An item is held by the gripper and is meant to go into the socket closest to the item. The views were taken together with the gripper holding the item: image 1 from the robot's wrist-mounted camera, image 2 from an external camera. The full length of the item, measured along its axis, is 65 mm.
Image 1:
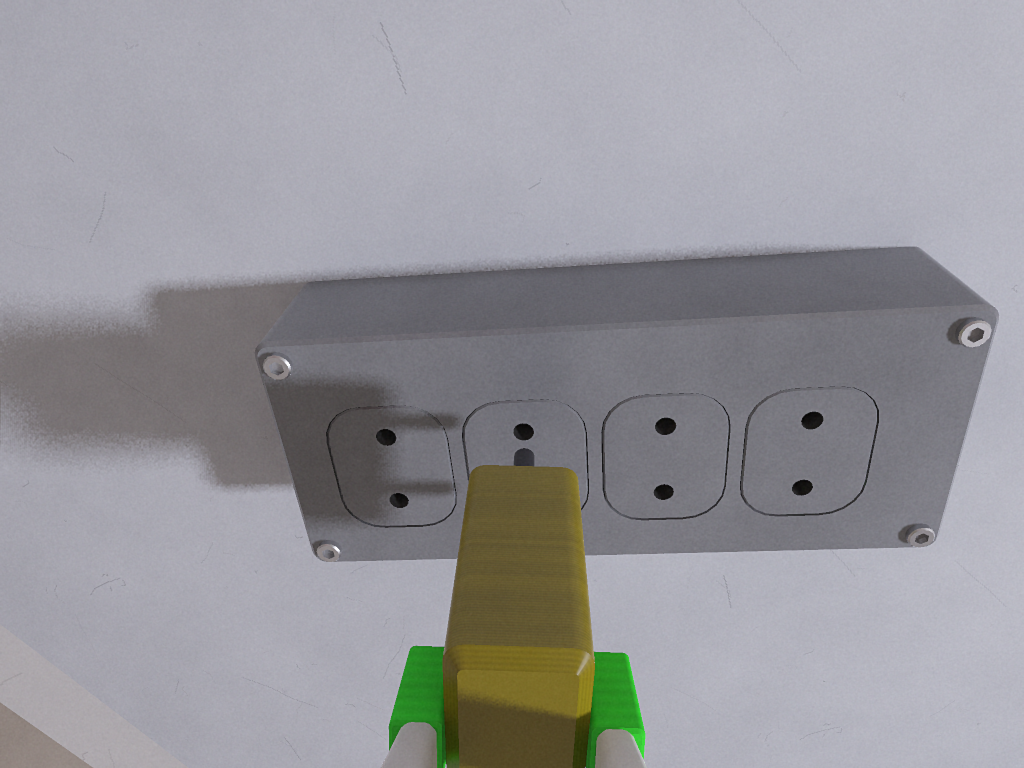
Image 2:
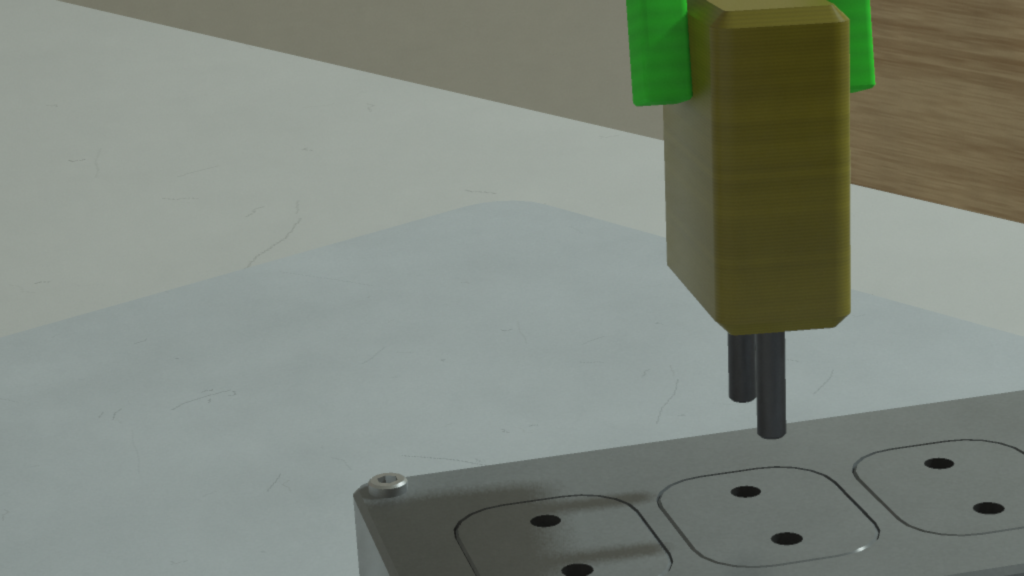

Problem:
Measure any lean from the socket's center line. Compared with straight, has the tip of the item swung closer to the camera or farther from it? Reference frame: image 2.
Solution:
closer
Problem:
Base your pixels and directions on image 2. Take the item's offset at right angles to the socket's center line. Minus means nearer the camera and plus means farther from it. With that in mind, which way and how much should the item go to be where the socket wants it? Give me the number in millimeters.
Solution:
-3.3 mm
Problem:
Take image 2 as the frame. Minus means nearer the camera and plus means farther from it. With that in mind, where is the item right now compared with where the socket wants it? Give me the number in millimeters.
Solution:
+3.3 mm
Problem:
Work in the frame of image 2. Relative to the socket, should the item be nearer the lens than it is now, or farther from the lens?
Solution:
Nearer
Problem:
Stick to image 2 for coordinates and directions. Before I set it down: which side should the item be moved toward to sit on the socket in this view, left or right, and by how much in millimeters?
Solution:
Right, 1.0 millimeters
